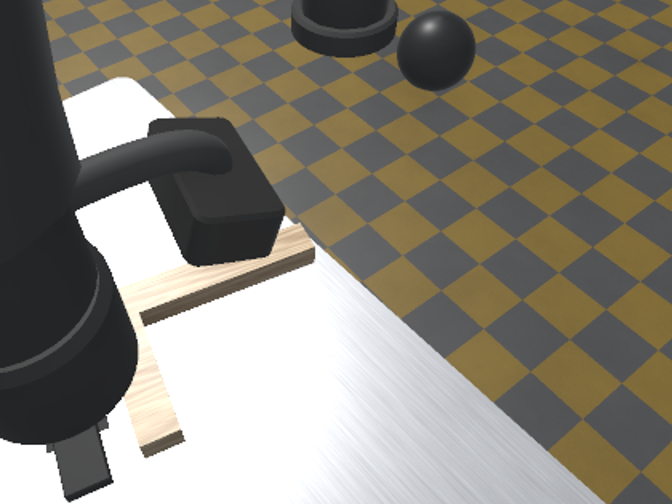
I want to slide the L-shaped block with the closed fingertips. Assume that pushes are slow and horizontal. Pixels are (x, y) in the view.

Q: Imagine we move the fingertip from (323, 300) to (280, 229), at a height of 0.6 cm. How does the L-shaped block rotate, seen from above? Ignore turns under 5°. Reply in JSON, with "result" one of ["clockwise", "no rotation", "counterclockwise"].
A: {"result": "counterclockwise"}
